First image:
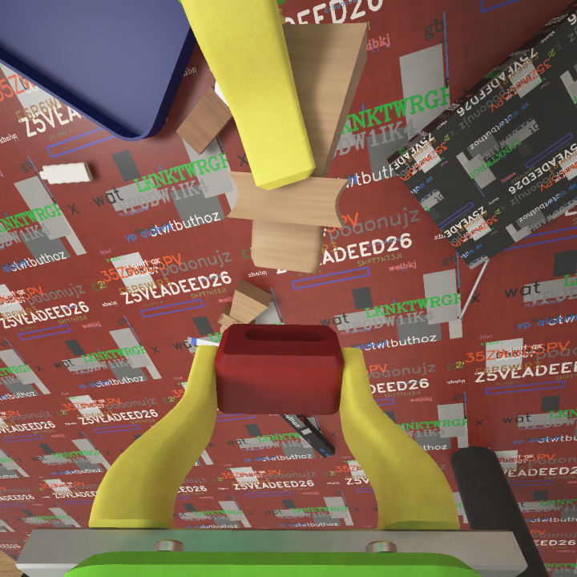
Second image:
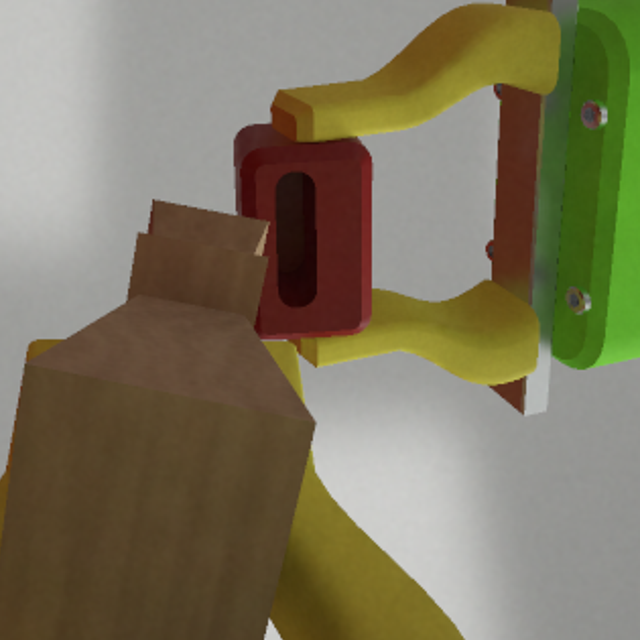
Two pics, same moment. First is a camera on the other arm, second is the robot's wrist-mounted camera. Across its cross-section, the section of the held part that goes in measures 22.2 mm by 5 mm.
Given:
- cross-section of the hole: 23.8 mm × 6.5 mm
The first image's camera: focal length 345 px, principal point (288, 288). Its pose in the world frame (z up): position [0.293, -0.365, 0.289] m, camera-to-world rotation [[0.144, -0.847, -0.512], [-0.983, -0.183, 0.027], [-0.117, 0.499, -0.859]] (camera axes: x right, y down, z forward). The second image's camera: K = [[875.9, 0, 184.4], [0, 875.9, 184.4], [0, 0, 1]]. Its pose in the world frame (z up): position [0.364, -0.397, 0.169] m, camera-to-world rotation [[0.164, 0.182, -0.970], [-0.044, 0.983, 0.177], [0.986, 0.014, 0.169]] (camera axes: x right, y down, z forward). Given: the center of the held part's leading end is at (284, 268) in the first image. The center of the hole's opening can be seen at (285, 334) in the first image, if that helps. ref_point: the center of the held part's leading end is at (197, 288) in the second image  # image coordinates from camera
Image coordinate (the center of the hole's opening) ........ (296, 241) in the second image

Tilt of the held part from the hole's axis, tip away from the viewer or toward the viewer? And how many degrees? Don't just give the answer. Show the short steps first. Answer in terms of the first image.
If it were straight, the held part would be seen about 71° from end-on
It's seen about 77° from end-on
Its back end leans 77 - 71 = 6° away from the viewer, so its tip points toward the viewer
Final answer: toward, 6°
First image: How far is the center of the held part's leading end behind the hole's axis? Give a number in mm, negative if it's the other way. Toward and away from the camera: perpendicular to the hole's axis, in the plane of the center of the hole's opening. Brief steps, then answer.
The first image: tip at (284, 268), hole at (285, 334)
The second image: tip at (197, 288), hole at (296, 241)
Let g be the gap along the axis, d the offset away from the first image's camera, and s the offset to the right in the first image
s ≈ -0.8 mm
In the first image it looks 20.8 mm out along the axis: 0.87 g + 0.5 d = 20.8
In the second image it looks -16.0 mm across the axis (right is positive): -0.95 d + 0.32 s = -16.0
Solving: g = 14.4 mm, d = 16.6 mm
Final answer: 16.6
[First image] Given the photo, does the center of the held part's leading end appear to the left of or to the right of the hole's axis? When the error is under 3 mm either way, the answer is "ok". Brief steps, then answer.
Tip at (284, 268), hole at (285, 334)
Gap along the axis ≈ 14.4 mm
Pushed straight in, it lands at (283, 309)
Its miss has a component of 2.7 px to the left
Scale that way ≈ 3.24 px/mm
Offset = 2.7 / 3.24 = 0.8 mm
Final answer: ok
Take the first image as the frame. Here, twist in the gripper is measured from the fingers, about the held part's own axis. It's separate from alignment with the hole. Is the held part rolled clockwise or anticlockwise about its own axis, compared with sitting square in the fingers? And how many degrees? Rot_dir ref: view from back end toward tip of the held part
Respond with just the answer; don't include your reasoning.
clockwise, 9°
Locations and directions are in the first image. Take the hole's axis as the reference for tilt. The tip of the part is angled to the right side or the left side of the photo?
It is angled to the left side.
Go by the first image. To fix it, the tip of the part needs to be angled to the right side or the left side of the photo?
It needs to be angled to the right side.
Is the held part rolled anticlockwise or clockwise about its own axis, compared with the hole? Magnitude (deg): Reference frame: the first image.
clockwise, 13°
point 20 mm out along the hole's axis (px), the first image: (287, 268)
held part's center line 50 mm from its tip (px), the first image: (297, 91)
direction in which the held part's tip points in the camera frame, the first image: [-0.07, 0.96, 0.27]
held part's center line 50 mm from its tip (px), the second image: (152, 497)
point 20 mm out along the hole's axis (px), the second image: (316, 294)
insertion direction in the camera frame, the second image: [-0.02, -0.31, 0.95]
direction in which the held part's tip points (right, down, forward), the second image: [0.10, -0.27, 0.96]
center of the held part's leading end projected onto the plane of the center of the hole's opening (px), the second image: (194, 251)
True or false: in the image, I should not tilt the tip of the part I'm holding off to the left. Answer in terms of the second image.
False
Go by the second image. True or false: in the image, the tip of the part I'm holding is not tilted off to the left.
True
